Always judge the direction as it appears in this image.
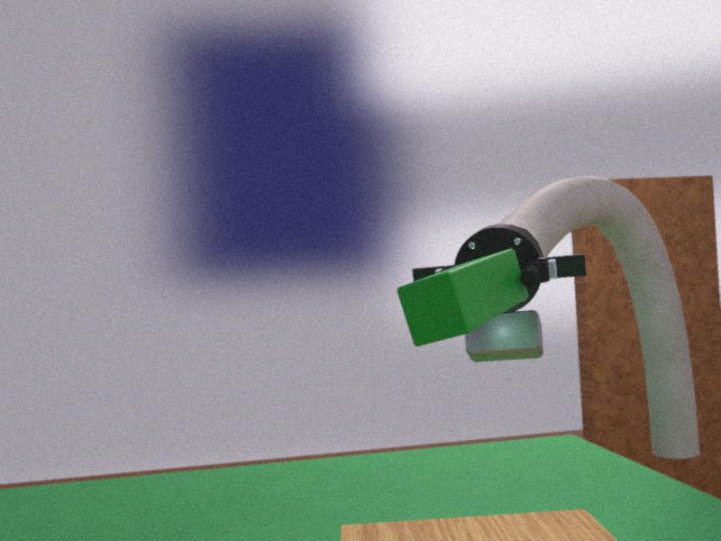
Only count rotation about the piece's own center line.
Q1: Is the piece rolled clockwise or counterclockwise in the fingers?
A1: counterclockwise
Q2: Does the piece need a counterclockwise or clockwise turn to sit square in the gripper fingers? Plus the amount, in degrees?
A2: clockwise, 13°
